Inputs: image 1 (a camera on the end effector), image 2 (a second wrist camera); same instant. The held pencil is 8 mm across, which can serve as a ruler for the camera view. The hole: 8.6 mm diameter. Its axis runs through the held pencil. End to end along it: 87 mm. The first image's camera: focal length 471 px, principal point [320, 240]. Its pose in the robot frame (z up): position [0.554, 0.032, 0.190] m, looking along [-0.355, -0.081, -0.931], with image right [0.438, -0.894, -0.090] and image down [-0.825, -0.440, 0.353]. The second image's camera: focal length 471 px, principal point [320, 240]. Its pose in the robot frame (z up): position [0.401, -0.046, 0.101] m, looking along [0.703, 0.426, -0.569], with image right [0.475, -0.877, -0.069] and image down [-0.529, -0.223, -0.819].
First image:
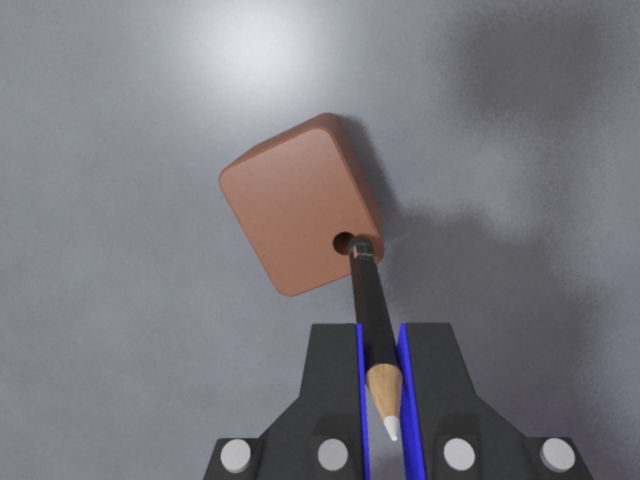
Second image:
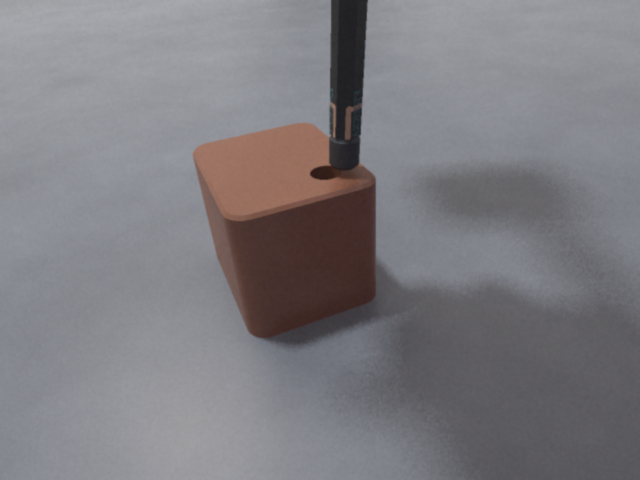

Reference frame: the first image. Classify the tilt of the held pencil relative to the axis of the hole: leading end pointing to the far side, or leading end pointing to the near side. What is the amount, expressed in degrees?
far side, 1.6°

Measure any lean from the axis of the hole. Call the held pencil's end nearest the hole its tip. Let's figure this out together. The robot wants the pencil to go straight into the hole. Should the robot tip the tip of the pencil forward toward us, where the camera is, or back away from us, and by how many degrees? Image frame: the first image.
Forward toward us, 1.6 degrees.

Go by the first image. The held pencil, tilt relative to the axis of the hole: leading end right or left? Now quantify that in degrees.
left, 4.0°

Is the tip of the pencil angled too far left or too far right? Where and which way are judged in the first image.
Too far left

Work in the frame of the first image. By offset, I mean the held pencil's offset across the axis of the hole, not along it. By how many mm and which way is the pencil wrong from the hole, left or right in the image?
5 mm right

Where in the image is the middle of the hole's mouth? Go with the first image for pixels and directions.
[345, 243]

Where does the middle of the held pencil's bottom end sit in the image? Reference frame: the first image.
[360, 246]

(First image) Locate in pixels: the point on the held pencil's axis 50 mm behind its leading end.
[373, 320]

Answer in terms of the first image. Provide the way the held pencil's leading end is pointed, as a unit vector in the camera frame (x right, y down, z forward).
[0.02, -0.33, 0.94]

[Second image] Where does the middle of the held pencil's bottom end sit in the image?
[343, 165]

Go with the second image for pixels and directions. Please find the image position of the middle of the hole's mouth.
[325, 172]

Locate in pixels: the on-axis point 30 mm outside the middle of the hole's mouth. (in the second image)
[317, 56]

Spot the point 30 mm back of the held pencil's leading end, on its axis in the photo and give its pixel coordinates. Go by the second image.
[347, 45]

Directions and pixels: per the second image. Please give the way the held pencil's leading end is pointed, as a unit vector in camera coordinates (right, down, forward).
[0.00, 0.83, 0.55]

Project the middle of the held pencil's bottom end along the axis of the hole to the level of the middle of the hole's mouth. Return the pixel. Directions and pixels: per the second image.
[344, 171]

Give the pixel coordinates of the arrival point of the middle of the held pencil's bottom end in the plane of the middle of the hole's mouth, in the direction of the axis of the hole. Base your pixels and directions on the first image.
[360, 244]
